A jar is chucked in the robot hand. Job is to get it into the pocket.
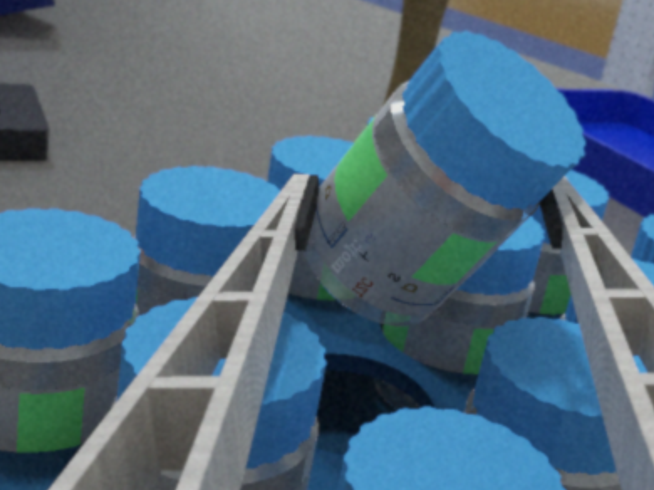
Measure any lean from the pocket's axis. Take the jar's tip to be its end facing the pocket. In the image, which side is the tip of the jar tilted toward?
Left
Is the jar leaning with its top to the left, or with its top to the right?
Top to the right
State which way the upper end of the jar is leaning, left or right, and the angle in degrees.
Right, 24 degrees
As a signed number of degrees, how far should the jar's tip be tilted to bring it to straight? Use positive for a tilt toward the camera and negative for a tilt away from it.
+17°
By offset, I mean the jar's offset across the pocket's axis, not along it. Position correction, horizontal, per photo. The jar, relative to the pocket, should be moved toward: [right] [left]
Right
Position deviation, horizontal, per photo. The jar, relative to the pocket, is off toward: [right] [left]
Left
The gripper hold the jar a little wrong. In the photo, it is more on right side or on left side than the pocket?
Left side
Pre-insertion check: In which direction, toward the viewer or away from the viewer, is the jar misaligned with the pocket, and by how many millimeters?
Away from the viewer, 5 mm
